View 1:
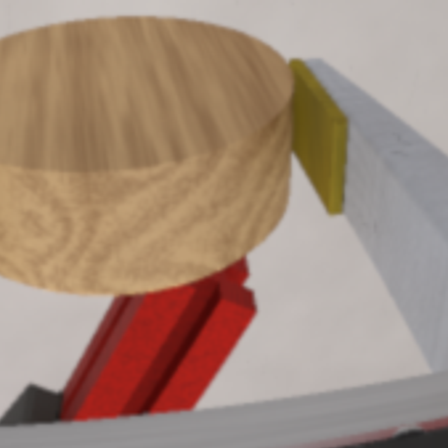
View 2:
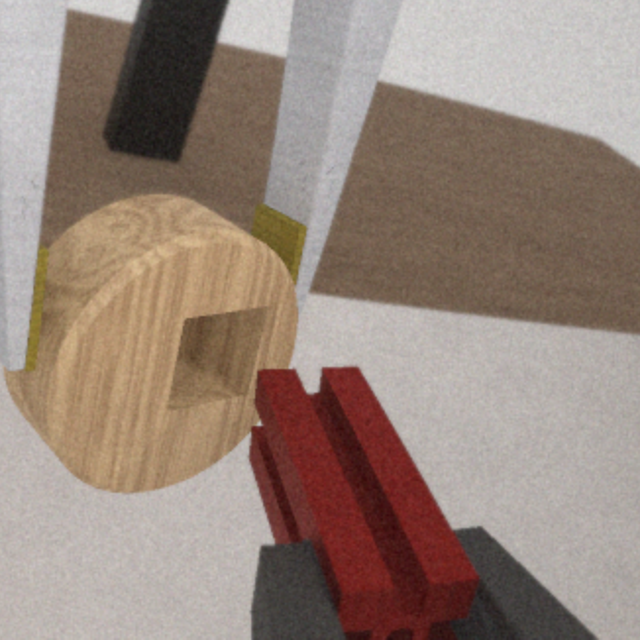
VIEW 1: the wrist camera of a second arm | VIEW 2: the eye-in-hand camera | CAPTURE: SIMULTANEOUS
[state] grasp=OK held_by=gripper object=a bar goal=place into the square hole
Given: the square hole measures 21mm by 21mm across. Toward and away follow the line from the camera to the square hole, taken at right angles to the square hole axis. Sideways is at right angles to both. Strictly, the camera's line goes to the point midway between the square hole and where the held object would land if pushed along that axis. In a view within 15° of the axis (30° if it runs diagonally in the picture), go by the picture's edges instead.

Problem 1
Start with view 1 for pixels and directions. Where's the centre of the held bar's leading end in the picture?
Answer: [205, 264]
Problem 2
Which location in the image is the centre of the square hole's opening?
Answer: [157, 197]
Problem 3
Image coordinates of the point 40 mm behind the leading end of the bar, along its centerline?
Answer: [117, 409]
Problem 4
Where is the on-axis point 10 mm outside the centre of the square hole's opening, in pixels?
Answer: [159, 245]
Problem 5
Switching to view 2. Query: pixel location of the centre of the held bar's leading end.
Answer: [303, 412]
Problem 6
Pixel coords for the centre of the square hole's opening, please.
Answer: [217, 358]
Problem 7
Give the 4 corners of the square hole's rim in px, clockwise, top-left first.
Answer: [184, 318], [268, 306], [247, 394], [165, 411]
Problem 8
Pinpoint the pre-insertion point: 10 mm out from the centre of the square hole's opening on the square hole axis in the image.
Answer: [247, 382]
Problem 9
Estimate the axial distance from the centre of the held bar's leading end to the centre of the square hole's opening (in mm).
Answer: 18 mm
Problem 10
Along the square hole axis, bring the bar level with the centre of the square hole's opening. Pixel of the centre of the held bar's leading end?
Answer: [247, 369]
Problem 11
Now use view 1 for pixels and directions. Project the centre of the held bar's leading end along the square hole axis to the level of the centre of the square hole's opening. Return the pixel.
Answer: [204, 180]
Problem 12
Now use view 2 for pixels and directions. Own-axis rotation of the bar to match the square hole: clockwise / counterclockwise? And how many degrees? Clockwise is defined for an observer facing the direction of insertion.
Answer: clockwise, 6.8°
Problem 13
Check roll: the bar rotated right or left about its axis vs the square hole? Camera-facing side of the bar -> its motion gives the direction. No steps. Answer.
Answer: left
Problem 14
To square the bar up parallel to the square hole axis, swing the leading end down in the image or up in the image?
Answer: down
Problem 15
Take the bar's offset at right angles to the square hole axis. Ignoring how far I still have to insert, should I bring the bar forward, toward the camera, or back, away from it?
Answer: I should bring it forward.
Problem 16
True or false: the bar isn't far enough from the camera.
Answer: False
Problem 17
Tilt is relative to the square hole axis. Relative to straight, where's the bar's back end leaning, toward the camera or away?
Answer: It's leaning toward the camera.
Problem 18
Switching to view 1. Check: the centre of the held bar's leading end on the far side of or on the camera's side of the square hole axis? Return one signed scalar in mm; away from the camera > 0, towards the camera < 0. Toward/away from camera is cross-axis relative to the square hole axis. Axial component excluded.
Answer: 5
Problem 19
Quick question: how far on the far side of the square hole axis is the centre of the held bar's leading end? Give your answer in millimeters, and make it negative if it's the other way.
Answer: 5
